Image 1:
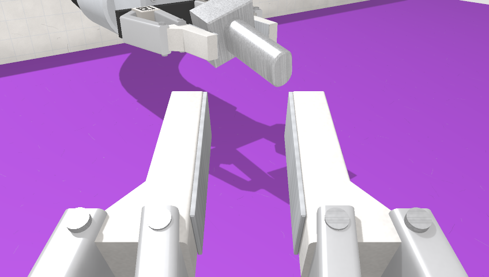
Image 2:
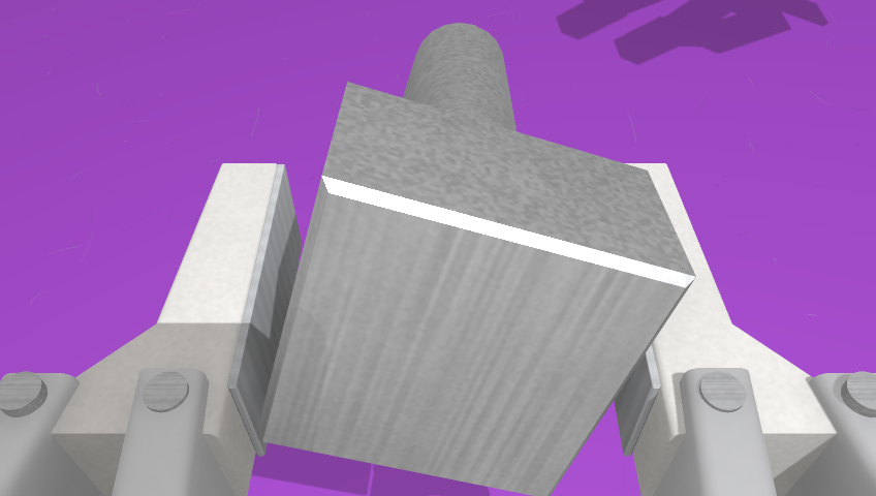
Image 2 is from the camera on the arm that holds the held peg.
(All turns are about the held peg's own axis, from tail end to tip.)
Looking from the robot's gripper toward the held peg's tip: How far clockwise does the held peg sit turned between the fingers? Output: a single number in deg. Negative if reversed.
18

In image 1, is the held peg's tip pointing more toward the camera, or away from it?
Toward
